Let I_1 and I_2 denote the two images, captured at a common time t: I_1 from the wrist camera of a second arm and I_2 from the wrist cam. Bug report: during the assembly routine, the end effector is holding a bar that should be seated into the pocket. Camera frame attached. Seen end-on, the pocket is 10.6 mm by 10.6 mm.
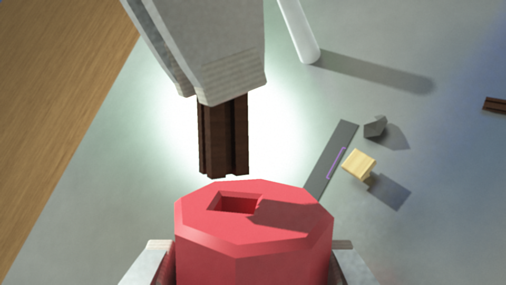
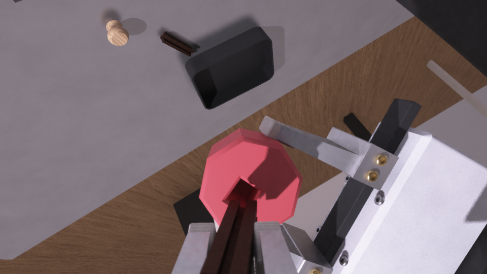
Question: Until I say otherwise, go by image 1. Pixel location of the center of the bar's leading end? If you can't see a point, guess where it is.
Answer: (223, 173)
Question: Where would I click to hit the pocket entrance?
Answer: (236, 201)
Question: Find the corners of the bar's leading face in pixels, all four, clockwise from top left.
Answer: (198, 172), (233, 168), (249, 175), (211, 180)
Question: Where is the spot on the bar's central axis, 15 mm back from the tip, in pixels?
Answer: (222, 114)
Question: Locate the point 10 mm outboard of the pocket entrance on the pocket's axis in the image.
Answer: (236, 165)
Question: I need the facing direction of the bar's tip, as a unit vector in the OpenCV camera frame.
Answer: [0.02, 0.99, 0.12]
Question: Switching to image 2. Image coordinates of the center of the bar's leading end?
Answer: (243, 213)
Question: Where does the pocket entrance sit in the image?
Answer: (244, 196)
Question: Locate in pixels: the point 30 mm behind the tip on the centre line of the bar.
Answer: (233, 253)
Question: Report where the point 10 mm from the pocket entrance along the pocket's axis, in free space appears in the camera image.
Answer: (245, 205)
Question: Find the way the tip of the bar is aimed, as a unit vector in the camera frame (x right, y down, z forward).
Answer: [0.09, -0.11, 0.99]
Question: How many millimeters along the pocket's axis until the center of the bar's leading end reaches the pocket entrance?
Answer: 8 mm
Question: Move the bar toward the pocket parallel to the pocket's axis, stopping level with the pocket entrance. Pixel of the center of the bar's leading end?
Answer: (243, 205)
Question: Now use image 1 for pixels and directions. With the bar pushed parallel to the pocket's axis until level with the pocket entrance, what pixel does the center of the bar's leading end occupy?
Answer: (223, 203)
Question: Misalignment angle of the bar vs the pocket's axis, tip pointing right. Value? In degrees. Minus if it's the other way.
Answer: 2
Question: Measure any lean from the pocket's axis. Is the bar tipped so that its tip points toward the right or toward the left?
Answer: Its tip points toward the right.
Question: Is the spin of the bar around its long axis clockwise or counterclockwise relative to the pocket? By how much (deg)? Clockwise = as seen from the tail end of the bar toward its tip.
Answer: counterclockwise, 35°
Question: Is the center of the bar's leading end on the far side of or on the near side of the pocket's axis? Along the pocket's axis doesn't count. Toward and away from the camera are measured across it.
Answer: near side
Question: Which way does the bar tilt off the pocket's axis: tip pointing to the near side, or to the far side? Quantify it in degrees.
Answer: near side, 7°
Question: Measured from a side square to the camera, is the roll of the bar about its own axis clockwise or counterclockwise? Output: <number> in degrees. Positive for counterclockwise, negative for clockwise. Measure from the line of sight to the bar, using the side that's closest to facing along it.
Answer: 21
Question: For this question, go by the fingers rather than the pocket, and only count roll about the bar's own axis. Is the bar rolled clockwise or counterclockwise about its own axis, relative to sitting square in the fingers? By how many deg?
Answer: 0°
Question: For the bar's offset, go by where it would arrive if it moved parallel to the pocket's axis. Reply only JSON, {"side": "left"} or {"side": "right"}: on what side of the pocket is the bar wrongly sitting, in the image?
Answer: {"side": "left"}
